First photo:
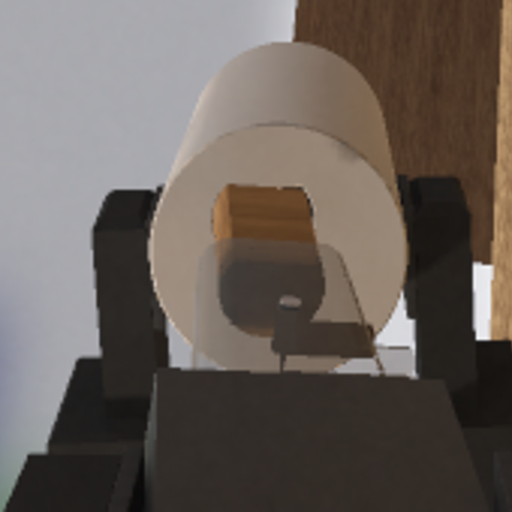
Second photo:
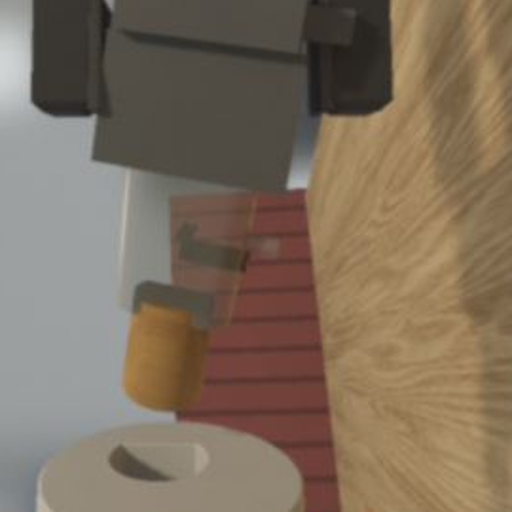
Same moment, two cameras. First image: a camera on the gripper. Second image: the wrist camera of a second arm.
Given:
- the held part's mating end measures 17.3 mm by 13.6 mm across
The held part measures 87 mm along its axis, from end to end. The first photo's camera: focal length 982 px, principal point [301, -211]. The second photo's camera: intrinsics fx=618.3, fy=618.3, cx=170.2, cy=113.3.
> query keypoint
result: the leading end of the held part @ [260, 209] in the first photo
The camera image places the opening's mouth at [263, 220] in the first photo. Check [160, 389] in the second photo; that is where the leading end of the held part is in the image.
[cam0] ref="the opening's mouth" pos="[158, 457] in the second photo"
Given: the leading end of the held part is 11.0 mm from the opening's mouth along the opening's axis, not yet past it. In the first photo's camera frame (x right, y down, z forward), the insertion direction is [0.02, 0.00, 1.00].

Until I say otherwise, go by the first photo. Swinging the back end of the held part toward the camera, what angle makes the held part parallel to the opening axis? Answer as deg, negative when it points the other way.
+10
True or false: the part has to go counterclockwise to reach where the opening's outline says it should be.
True.
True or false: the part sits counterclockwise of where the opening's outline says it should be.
False.
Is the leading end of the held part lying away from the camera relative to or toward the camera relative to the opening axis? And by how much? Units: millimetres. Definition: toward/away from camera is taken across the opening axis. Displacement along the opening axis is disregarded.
Toward, 7 mm
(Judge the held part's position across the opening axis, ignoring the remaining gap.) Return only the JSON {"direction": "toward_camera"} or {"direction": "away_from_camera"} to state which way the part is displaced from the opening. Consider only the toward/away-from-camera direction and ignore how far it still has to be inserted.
{"direction": "toward_camera"}
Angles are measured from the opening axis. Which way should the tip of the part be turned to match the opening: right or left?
Right
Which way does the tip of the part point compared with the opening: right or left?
Left
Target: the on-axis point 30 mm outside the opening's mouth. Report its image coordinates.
[253, 300]
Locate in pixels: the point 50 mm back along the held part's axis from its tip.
[295, 438]
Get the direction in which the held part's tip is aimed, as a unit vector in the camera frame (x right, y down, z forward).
[-0.13, -0.19, 0.97]
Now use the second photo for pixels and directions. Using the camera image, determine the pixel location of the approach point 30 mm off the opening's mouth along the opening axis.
[158, 305]
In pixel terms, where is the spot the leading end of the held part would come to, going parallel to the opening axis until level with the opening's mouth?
[160, 442]
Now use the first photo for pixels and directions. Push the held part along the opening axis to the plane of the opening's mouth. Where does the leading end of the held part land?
[263, 185]
